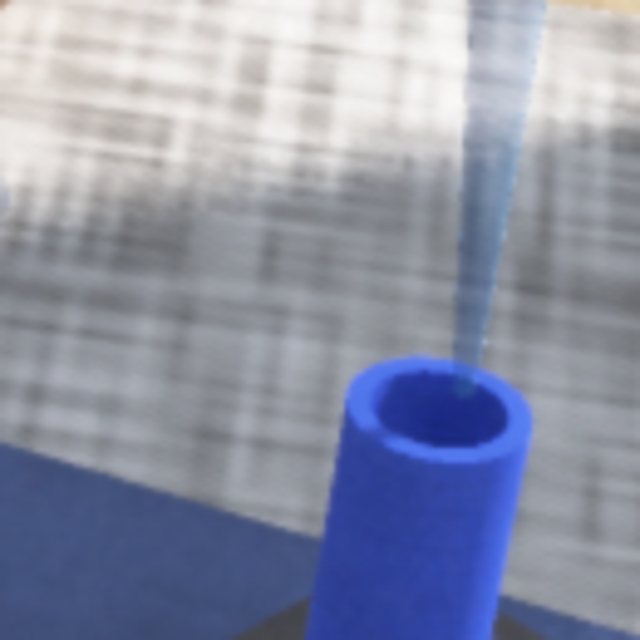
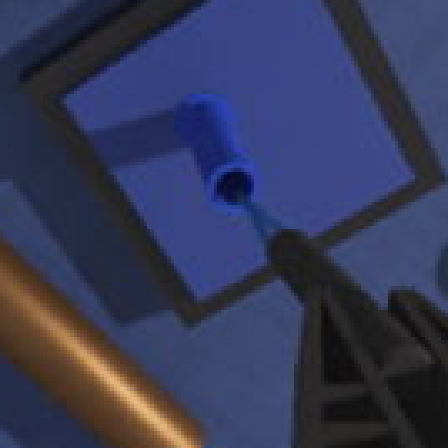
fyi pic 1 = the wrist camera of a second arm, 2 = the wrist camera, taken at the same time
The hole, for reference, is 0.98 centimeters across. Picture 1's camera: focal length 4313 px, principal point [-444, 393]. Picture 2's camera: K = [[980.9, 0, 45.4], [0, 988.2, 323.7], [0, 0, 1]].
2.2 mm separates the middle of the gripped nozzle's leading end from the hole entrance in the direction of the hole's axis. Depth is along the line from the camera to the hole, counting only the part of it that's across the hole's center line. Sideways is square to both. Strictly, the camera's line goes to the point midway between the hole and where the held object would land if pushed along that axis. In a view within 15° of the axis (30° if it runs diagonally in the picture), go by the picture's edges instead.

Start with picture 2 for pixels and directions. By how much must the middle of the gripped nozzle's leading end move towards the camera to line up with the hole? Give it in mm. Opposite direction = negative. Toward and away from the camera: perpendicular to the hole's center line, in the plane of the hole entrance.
2
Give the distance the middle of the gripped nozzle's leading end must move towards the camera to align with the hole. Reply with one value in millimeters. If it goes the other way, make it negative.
2
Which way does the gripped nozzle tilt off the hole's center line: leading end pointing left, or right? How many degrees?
left, 5 deg
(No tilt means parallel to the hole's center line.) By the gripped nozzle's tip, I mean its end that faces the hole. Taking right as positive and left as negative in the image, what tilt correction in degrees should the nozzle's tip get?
5°
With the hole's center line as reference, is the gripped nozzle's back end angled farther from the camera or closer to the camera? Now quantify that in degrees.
closer, 9 deg
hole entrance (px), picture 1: [439, 409]
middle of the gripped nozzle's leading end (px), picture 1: [463, 392]
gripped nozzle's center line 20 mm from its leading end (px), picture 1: [493, 125]
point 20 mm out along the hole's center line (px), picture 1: [484, 167]
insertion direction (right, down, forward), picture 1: [-0.04, 0.83, 0.56]
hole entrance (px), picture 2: [234, 187]
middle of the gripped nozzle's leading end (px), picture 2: [239, 195]
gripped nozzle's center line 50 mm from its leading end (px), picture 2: [286, 247]
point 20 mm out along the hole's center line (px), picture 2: [248, 219]
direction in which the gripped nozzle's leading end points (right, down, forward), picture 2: [0.00, -0.33, 0.95]
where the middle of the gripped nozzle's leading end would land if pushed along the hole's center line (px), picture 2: [237, 192]
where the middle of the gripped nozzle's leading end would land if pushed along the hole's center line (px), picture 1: [458, 418]
